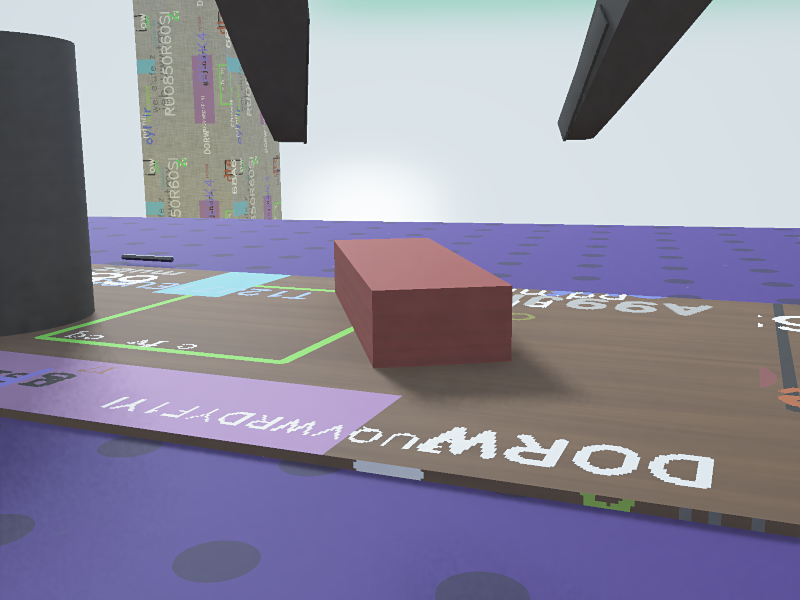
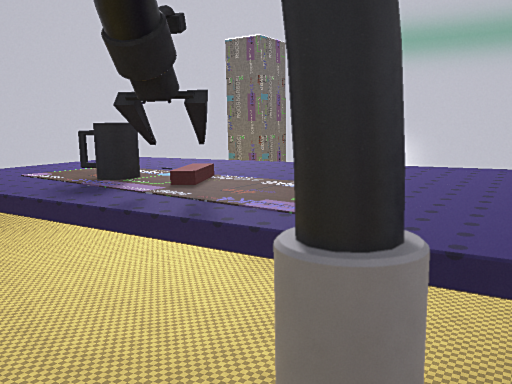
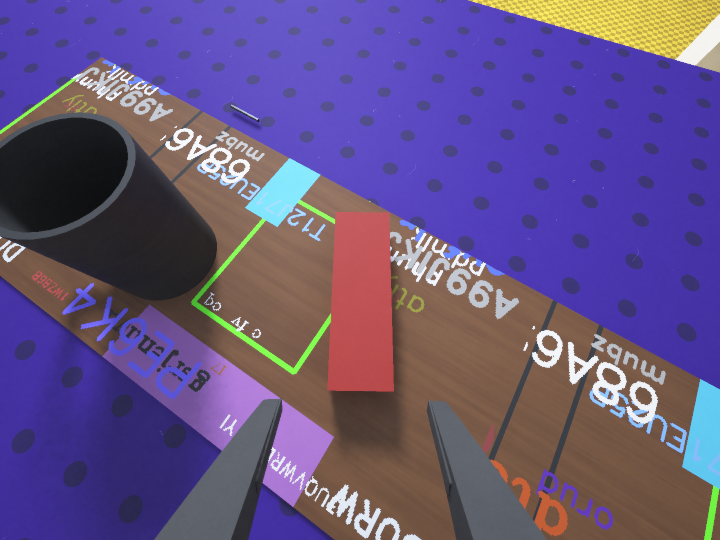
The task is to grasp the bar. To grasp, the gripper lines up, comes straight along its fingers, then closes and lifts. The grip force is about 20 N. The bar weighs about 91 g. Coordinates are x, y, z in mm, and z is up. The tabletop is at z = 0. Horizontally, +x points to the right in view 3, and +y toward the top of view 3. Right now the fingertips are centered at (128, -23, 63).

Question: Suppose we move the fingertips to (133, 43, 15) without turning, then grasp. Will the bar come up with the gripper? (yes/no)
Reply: yes

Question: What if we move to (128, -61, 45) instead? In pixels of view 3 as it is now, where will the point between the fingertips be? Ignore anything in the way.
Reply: (354, 490)

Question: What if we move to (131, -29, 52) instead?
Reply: (359, 417)

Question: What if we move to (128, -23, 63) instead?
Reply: (353, 404)

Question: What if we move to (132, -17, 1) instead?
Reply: (360, 390)

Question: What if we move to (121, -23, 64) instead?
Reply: (338, 404)

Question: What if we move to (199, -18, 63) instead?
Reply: (506, 391)

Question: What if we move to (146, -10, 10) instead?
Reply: (382, 378)
